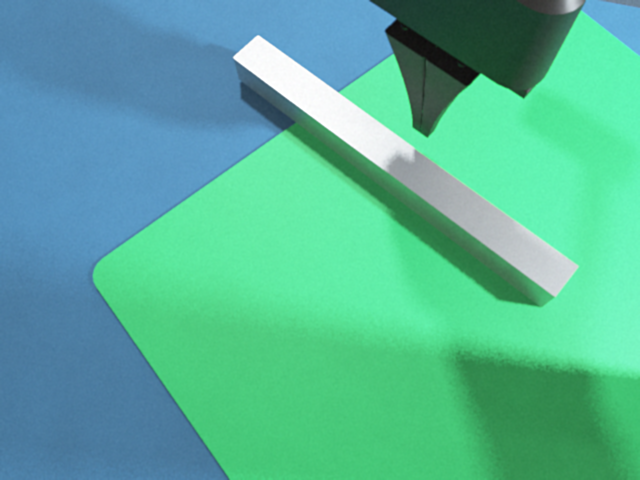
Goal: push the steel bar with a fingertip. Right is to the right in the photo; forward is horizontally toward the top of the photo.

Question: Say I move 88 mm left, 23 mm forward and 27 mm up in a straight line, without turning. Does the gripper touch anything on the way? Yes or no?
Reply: No
